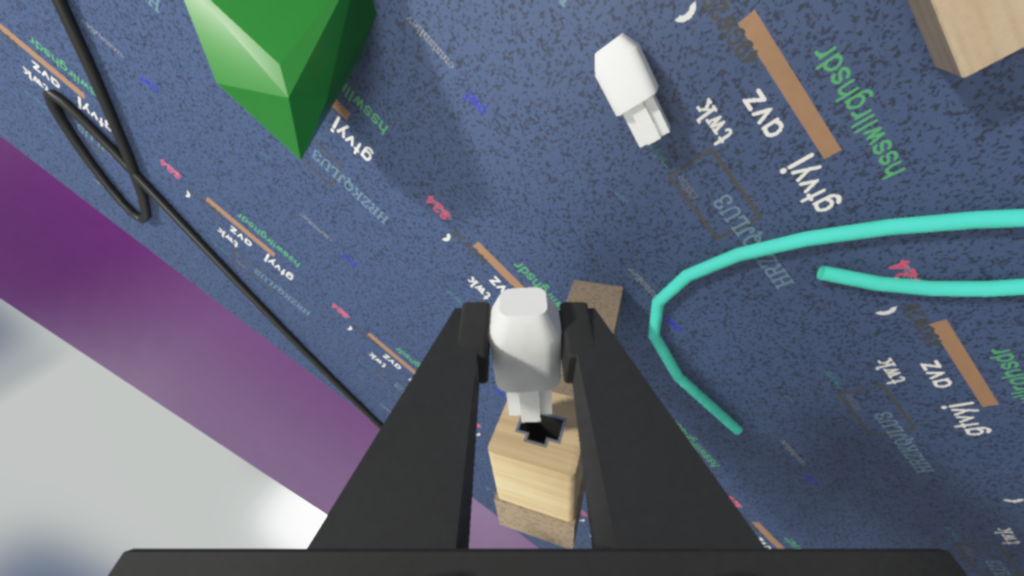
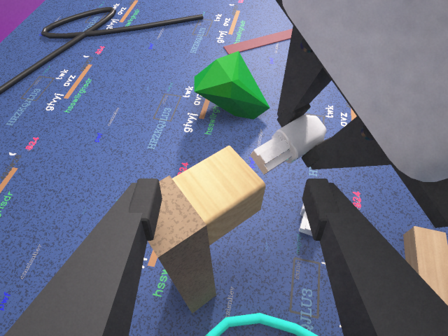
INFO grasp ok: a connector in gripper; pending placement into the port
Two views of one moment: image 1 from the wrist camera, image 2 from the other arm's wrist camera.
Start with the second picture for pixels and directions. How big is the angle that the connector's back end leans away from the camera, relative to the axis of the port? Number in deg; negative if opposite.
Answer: -0.2
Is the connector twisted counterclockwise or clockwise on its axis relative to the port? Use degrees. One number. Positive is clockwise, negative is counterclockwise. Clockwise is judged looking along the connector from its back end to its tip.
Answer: -19.3
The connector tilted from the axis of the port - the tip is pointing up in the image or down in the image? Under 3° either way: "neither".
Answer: neither
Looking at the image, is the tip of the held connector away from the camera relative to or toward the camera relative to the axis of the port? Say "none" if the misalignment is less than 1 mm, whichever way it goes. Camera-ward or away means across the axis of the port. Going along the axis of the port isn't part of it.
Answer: none
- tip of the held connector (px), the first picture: (530, 404)
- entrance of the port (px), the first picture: (541, 425)
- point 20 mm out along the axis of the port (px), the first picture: (538, 381)
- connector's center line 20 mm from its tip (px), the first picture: (526, 355)
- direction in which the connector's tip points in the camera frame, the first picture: [0.07, 0.79, 0.62]
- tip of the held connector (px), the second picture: (258, 162)
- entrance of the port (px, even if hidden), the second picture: (244, 178)
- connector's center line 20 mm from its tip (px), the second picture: (291, 142)
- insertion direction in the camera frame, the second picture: [-0.81, 0.49, -0.32]
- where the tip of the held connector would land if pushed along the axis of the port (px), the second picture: (241, 173)
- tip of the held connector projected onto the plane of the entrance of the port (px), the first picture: (531, 425)
